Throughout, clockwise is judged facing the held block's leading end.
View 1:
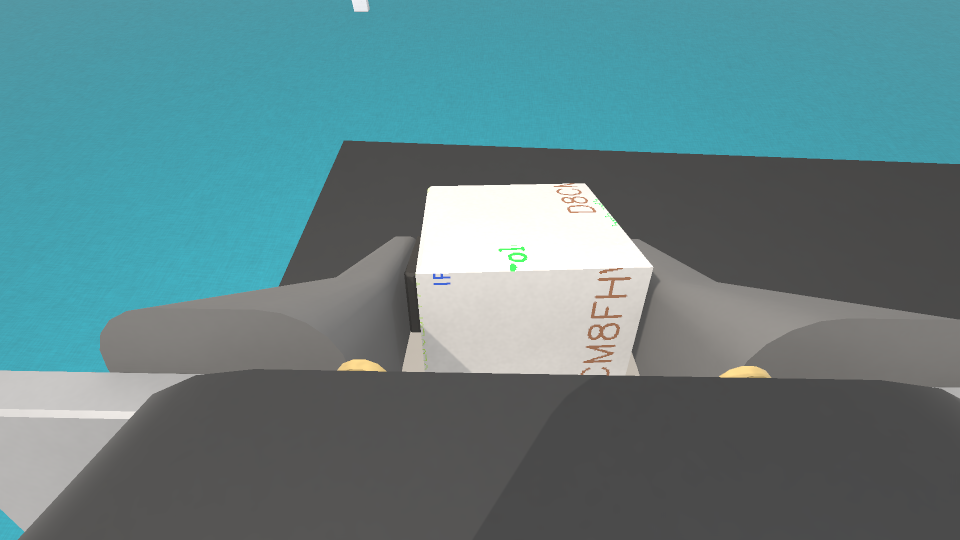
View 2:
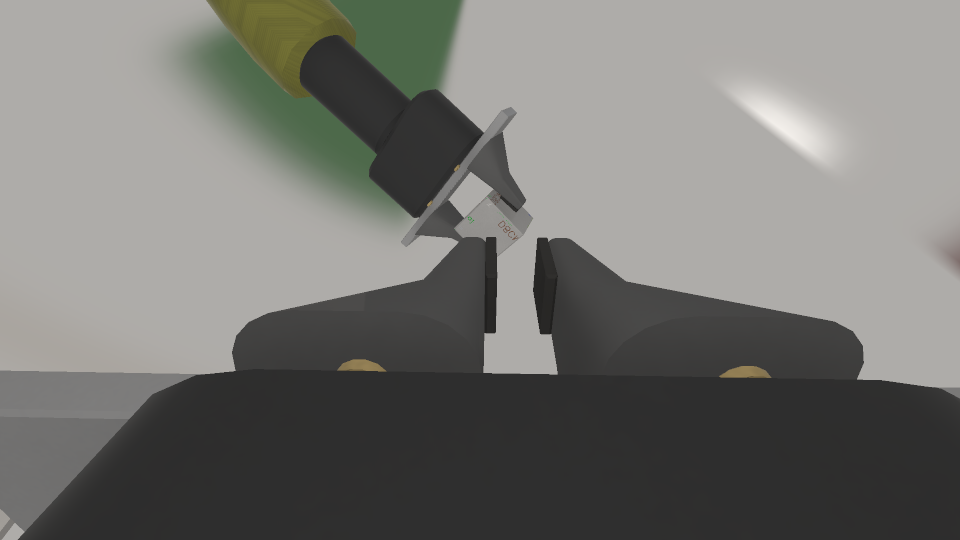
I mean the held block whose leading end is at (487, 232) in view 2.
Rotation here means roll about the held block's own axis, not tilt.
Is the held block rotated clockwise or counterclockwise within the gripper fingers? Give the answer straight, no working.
clockwise
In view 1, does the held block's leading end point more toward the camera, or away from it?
away
